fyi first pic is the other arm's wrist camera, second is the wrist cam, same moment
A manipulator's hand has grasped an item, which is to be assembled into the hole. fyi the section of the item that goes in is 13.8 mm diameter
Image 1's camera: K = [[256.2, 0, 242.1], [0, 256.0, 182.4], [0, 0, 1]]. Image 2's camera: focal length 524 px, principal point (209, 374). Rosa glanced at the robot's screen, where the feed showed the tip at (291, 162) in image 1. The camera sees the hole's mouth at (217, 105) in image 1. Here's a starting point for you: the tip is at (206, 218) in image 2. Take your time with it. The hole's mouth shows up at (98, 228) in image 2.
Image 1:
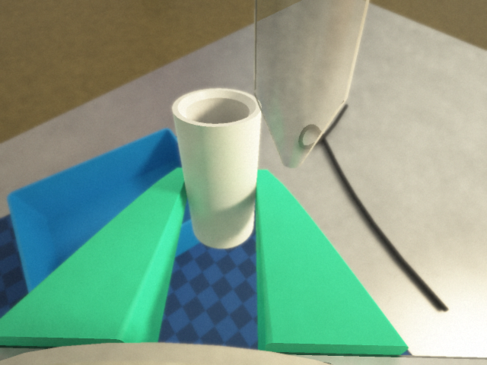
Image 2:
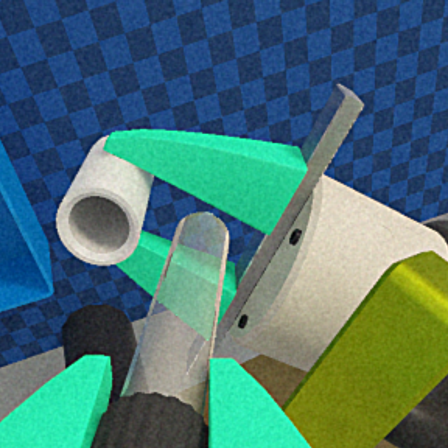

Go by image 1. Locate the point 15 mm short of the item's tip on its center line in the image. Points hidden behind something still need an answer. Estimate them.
(301, 74)

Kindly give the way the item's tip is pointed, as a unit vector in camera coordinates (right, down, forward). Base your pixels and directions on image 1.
[0.02, 0.81, 0.59]

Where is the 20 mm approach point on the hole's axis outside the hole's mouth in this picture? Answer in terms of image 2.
(84, 263)

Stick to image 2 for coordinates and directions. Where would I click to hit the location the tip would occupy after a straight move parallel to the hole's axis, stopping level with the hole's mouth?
(206, 216)

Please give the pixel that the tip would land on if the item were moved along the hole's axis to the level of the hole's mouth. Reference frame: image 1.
(290, 167)

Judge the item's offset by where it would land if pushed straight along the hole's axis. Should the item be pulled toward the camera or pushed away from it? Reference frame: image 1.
pushed

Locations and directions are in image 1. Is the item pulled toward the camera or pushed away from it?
pulled

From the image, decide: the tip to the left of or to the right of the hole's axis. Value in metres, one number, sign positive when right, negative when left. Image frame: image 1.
0.016

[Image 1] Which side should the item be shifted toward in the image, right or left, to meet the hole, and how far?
Left, 16 mm

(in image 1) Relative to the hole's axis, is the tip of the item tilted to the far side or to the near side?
near side

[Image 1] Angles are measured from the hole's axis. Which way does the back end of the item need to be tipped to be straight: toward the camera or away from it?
The back end needs to be tipped toward the camera.

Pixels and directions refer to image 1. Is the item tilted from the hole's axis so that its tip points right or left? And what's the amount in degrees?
2 deg right
